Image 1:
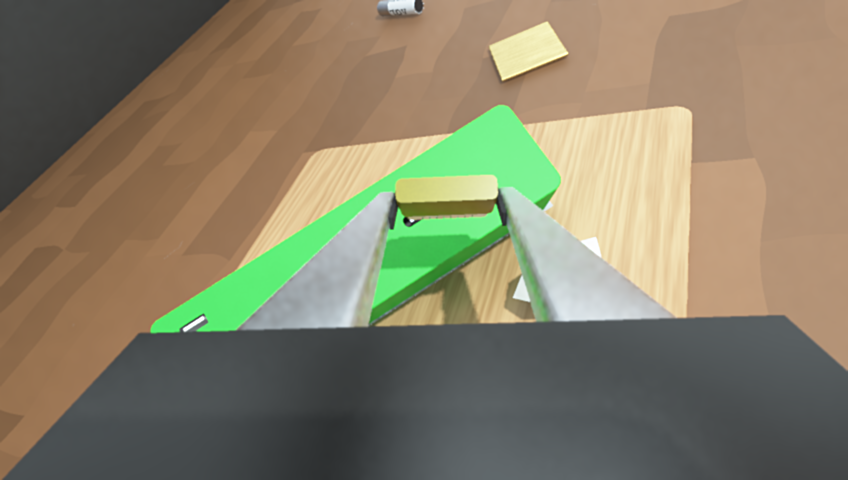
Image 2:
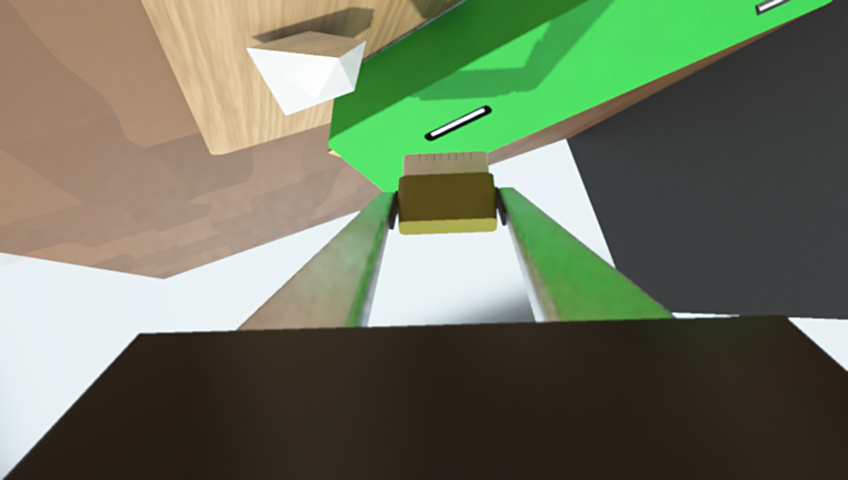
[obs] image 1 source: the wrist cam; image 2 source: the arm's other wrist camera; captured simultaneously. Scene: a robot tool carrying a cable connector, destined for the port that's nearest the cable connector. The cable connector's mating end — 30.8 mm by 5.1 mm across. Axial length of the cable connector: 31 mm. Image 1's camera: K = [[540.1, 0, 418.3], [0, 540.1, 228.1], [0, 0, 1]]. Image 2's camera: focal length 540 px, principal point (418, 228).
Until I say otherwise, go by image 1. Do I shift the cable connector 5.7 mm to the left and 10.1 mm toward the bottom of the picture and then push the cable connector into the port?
No. That move goes the wrong way. Twist the cable connector 31° anticlockwise, as seen from its rear end. Shift the cable connector 5.7 mm to the left and 10.1 mm toward the top of the picture. Then slide it straight in.
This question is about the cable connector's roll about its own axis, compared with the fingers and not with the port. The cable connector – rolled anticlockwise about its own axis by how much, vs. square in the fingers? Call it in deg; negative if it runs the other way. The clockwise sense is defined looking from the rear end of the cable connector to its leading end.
0
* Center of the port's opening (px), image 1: (434, 204)
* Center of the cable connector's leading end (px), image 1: (447, 212)
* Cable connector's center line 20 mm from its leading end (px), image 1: (446, 197)
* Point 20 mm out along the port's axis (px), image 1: (432, 191)
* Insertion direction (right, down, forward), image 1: [0.06, 0.22, 0.97]
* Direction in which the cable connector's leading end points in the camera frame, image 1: [0.06, 0.22, 0.97]
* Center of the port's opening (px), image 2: (457, 124)
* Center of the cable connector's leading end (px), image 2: (445, 156)
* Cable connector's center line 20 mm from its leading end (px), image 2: (446, 200)
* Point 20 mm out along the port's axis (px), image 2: (459, 161)
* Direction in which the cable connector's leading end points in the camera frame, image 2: [0.00, -0.83, 0.55]
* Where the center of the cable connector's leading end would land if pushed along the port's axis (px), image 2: (443, 106)
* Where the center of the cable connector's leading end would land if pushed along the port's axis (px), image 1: (447, 227)
